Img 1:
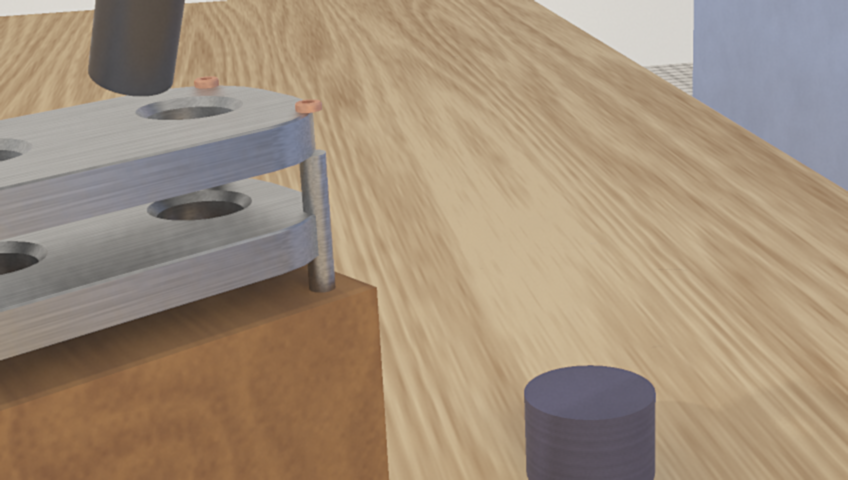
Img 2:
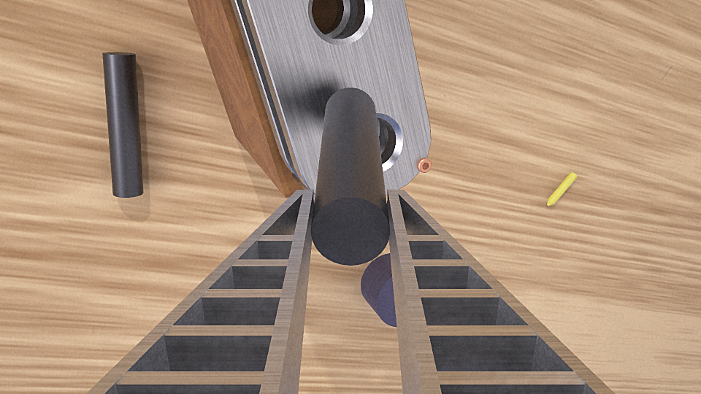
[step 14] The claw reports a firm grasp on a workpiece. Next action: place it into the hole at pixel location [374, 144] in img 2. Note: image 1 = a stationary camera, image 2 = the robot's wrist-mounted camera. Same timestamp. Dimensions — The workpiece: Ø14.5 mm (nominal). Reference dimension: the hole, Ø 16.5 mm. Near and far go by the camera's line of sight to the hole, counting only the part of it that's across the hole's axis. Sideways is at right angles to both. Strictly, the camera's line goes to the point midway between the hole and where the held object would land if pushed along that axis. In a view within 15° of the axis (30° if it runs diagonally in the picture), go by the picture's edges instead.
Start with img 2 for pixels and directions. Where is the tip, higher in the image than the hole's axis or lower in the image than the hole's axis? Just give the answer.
Higher
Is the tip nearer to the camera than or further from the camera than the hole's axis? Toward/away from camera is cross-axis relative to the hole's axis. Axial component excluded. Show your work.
Img 2: tip at [350, 112], hole at [374, 144]
Img 1: tip at [130, 75], hole at [189, 107]
Let g be the gap along the axis, d the offset away from img 2's camera, and s the offset downward in img 2
s ≈ -5.0 mm
In img 2 it looks -10.6 mm out along the axis: 0.45 g + 0.89 d + 0.03 s = -10.6
In img 1 it looks 6.3 mm out along the axis: 0.98 g + 0.2 d - 0.06 s = 6.3
Solving: g = 9.5 mm, d = -16.5 mm
So: Nearer
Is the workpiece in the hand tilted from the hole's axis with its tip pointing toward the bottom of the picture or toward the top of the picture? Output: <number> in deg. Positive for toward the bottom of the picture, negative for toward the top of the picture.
-17
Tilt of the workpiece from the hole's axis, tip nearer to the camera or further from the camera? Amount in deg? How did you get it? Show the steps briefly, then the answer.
Tip at [350, 112]
50 mm back along its center line: [350, 188]
If it were straight, that would be at [433, 153]
The difference has a component of 47.4 px nearer to the camera
At about 4.14 px/mm, that's 47.4 / 4.14 = 11.4 mm
Its tail end leans asin(11.4 / 50) = 13° that way, so its tip points further from the camera
So: Further, 13°
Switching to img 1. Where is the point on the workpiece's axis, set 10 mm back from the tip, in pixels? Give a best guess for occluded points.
[137, 22]
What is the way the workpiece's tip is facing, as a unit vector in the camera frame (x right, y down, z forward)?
[-0.23, 0.81, 0.54]
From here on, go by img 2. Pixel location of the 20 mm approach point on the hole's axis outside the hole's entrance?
[401, 159]
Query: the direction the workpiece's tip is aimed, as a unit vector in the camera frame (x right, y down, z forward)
[0.00, -0.45, 0.89]
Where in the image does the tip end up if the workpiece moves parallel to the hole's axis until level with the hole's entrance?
[339, 106]
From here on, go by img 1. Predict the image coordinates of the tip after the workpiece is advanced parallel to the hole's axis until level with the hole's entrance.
[137, 129]
